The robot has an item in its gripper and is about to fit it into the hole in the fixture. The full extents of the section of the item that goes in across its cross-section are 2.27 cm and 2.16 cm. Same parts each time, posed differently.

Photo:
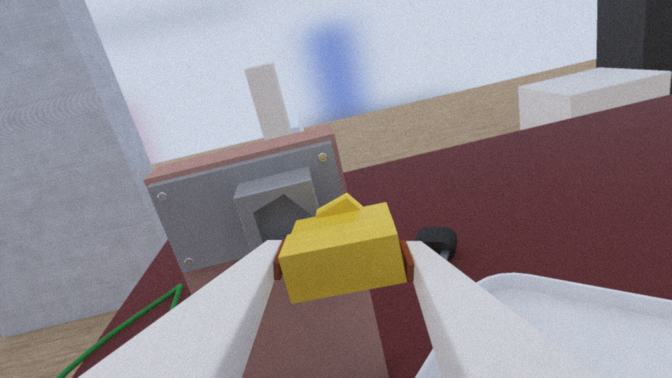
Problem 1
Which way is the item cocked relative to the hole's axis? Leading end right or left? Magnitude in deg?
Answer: right, 8°
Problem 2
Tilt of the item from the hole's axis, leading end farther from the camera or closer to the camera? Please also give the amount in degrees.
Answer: farther, 5°
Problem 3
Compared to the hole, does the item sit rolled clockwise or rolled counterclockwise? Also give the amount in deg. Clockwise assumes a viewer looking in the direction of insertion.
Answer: 0°
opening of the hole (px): (282, 222)
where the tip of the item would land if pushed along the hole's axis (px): (342, 212)

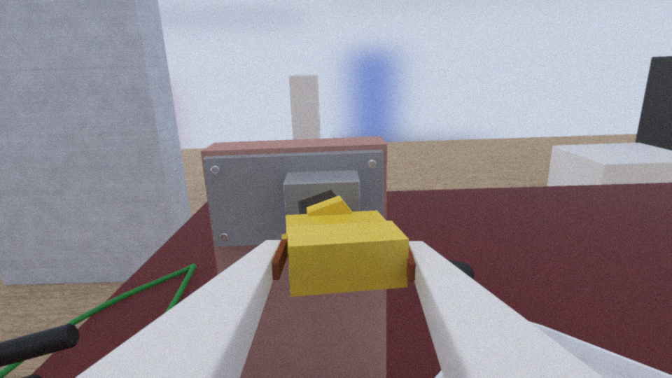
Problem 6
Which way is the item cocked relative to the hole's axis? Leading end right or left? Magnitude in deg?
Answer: left, 7°
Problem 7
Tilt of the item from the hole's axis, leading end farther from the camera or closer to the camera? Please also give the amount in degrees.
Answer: farther, 4°
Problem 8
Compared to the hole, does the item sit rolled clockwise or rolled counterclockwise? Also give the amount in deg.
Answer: clockwise, 2°
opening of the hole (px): (323, 216)
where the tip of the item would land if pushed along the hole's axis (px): (328, 212)

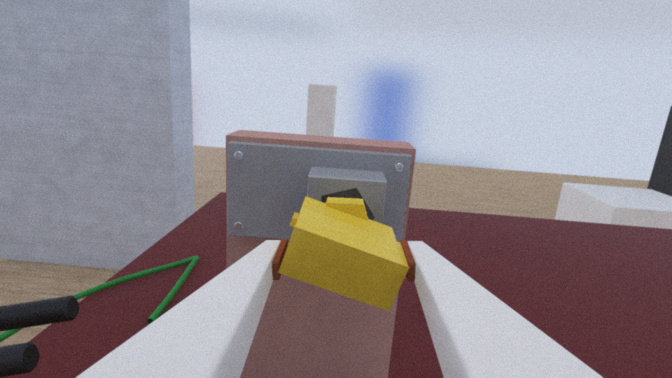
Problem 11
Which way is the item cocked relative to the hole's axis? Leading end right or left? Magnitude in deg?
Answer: 0°
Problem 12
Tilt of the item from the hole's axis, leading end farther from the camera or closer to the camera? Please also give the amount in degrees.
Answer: 0°
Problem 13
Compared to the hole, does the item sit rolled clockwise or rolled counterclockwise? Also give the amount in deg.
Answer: clockwise, 16°
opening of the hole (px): (344, 214)
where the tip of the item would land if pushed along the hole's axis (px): (344, 214)

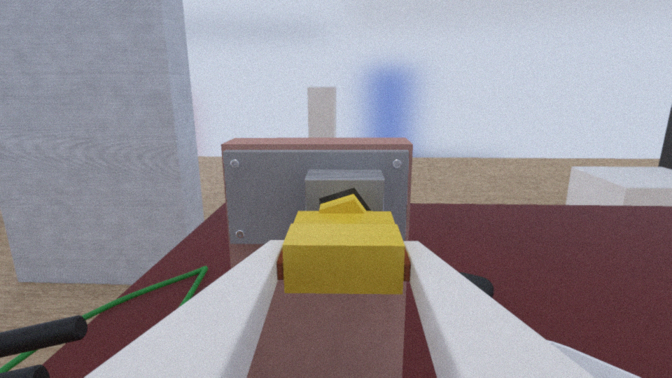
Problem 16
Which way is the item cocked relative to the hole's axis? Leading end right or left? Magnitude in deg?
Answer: 0°
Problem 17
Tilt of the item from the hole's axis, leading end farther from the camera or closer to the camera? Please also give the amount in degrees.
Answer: 0°
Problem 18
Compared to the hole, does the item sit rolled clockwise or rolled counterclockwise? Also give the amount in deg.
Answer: 0°
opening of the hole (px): (344, 215)
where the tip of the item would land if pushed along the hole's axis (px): (344, 215)

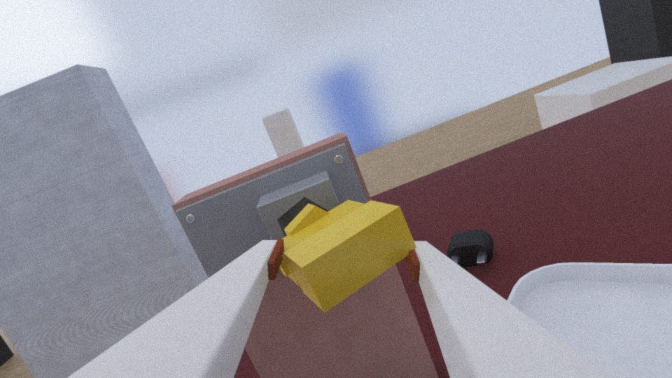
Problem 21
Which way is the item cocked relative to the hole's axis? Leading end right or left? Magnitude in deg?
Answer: left, 20°
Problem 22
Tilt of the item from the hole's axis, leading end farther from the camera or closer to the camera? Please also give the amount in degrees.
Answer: farther, 7°
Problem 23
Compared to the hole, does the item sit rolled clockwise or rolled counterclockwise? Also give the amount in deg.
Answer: counterclockwise, 3°
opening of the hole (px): (306, 226)
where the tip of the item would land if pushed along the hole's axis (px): (307, 226)

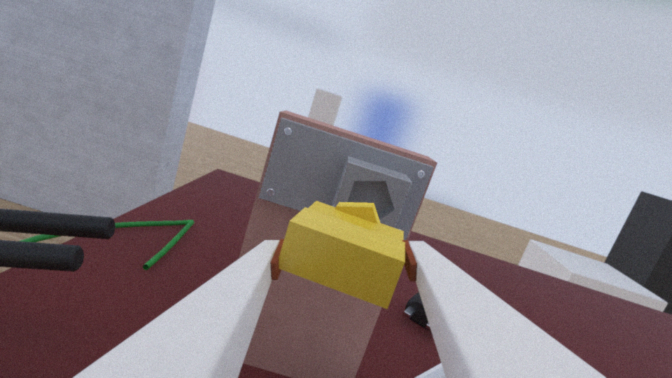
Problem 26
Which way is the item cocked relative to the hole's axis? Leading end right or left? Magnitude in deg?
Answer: right, 8°
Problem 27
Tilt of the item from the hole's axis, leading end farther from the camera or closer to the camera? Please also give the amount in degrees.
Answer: farther, 4°
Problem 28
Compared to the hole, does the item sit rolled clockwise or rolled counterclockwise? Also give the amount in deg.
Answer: counterclockwise, 1°
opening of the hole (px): (369, 201)
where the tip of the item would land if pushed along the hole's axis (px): (356, 203)

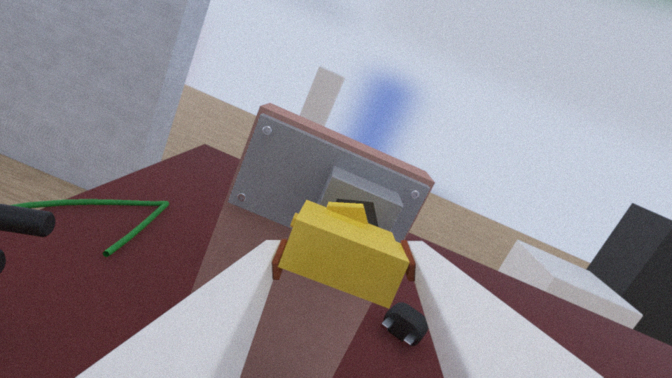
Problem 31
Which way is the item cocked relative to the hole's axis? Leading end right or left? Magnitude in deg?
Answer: 0°
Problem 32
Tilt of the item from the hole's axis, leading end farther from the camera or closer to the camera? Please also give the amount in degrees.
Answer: farther, 6°
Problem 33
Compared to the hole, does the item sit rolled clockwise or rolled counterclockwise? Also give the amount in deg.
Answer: counterclockwise, 3°
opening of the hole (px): (352, 223)
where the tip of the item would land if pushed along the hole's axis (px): (344, 220)
